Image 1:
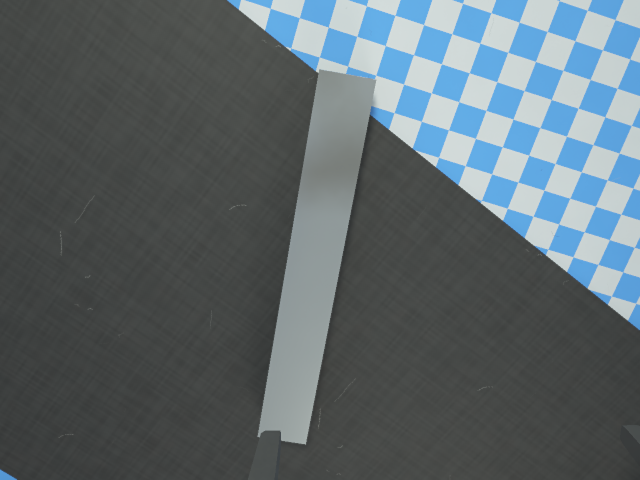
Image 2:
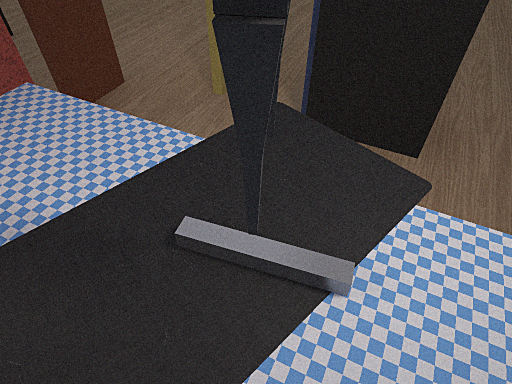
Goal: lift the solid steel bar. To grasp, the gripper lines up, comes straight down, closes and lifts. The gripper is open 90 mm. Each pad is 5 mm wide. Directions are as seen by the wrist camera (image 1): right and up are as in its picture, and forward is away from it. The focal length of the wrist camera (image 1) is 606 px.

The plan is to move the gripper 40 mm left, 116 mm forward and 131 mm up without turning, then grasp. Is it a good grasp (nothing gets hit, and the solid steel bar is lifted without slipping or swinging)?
No
